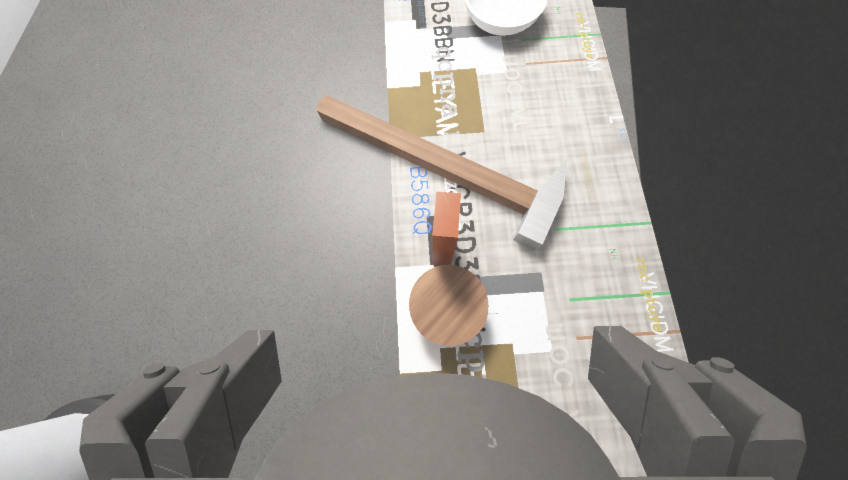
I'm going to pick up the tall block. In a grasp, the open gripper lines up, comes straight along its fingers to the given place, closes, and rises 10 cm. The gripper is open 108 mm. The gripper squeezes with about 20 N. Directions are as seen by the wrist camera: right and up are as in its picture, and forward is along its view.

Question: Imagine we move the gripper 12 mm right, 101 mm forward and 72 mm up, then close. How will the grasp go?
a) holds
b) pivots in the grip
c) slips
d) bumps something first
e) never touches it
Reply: a

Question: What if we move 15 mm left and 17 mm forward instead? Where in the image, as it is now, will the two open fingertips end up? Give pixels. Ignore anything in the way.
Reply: [258, 342] and [530, 339]

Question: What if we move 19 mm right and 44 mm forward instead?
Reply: [358, 324] and [584, 321]

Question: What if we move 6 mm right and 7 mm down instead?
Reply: [295, 377] and [608, 375]

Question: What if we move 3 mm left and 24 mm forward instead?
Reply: [295, 336] and [554, 333]
